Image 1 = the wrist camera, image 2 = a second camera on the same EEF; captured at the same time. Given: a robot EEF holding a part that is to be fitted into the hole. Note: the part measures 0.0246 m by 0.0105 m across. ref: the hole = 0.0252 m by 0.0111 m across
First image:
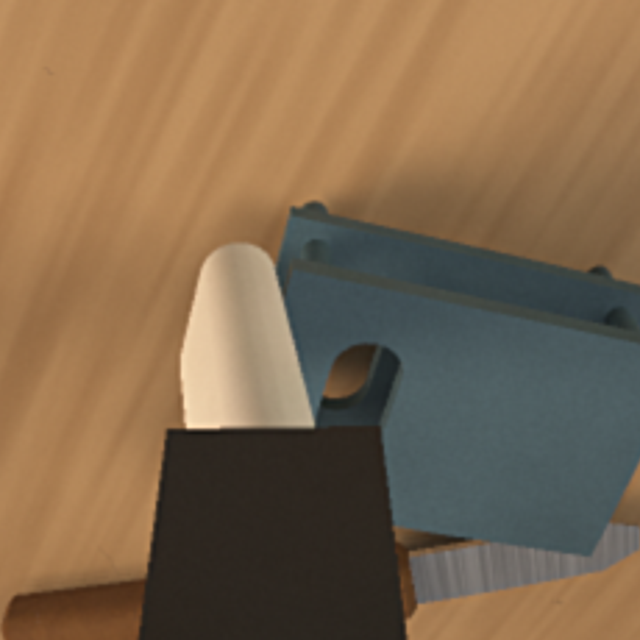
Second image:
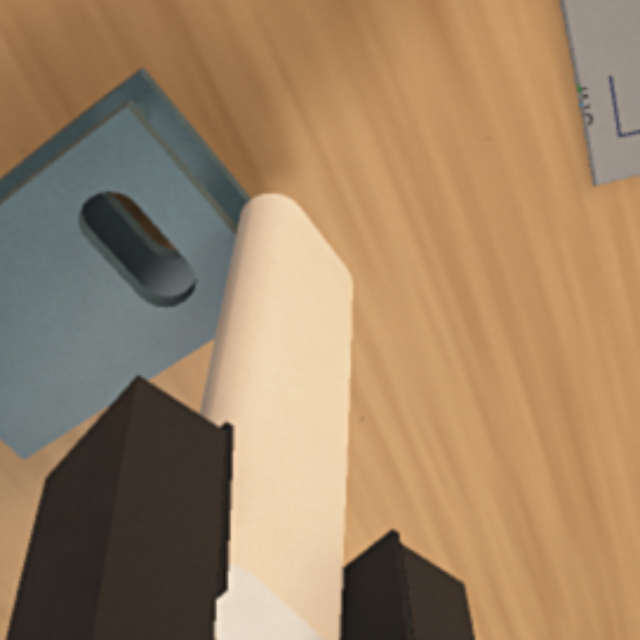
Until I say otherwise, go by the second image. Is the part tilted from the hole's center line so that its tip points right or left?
Right
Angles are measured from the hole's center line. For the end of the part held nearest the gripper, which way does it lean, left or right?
left
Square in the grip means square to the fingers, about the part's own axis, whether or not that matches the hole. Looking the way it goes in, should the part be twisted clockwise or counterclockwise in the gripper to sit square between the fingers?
It should be twisted counterclockwise in the gripper.
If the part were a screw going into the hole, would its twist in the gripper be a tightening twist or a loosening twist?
It would be a tightening twist of 15 degrees.
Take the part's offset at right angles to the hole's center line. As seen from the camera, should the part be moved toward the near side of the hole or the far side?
far
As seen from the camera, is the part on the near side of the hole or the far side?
near
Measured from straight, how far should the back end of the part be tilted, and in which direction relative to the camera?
6°, toward the camera
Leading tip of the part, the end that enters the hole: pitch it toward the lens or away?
Away
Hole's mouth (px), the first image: (354, 411)
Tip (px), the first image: (226, 319)
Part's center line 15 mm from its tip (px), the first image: (236, 378)
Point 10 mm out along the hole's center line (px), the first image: (358, 450)
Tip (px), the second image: (297, 252)
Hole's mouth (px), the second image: (138, 251)
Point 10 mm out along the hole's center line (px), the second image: (131, 280)
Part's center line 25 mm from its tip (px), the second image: (286, 347)
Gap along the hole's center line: 4.6 mm
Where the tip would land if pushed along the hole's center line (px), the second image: (296, 239)
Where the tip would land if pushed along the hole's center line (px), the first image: (228, 303)
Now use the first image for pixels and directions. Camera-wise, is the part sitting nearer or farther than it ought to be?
nearer
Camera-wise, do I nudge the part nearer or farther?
farther
